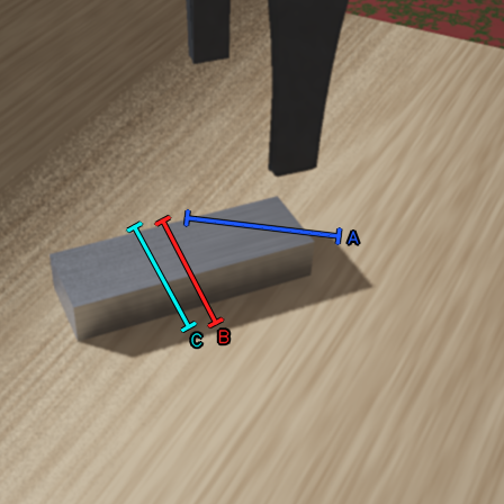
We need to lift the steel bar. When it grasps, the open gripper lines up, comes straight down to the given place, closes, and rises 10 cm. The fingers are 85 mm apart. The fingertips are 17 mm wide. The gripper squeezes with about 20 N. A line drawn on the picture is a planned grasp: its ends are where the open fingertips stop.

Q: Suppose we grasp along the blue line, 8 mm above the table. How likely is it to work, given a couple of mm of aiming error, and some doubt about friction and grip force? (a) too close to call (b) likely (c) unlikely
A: c
